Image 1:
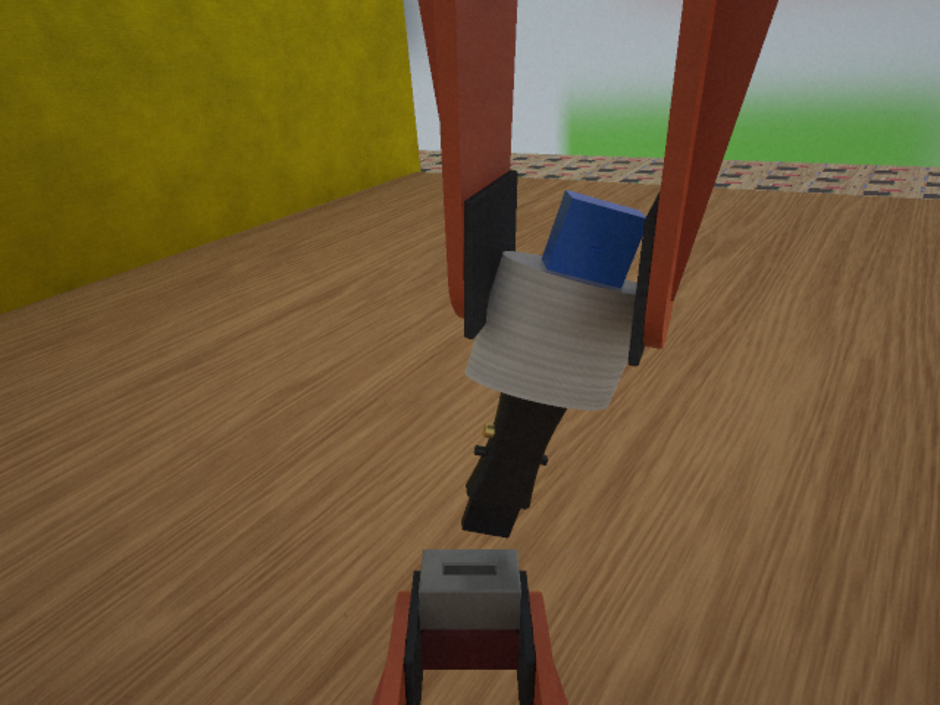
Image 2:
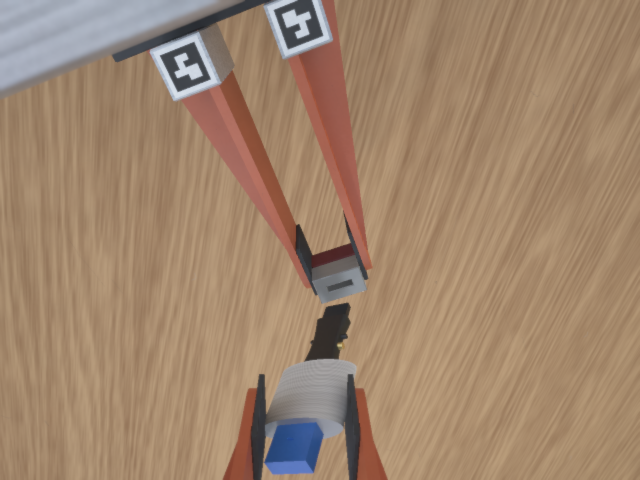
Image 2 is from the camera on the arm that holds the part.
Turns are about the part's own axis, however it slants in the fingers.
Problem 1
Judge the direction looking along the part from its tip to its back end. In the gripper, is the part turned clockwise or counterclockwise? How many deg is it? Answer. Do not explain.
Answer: Clockwise, 26 degrees
